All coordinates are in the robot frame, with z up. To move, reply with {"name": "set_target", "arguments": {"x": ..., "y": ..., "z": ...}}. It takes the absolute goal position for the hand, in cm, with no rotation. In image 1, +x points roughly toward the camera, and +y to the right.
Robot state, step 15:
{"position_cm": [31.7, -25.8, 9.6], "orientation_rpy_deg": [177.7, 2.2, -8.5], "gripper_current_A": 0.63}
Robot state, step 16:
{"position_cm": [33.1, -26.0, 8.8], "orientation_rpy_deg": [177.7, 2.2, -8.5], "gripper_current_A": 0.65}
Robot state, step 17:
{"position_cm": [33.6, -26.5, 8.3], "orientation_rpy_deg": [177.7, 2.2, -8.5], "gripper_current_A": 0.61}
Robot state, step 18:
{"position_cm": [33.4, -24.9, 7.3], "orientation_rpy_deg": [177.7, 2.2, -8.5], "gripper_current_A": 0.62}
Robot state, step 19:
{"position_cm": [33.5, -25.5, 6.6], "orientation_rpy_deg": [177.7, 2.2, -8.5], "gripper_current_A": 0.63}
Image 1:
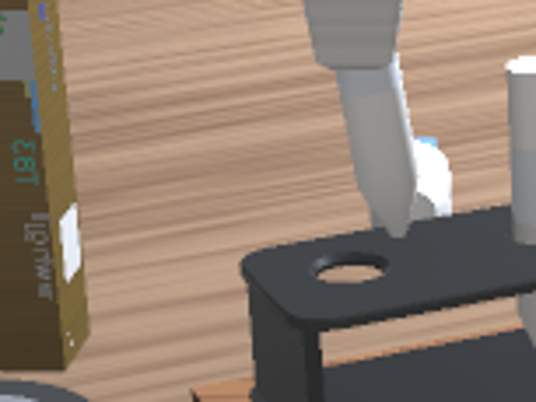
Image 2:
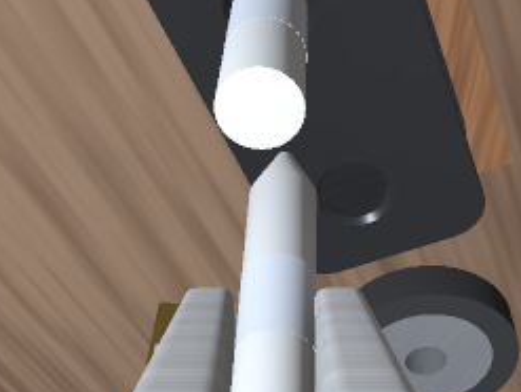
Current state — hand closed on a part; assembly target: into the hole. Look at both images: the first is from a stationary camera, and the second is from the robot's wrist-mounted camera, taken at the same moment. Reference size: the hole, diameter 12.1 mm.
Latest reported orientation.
[177.7, 2.2, -8.5]
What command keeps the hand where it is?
{"name": "set_target", "arguments": {"x": 33.5, "y": -25.5, "z": 6.6}}
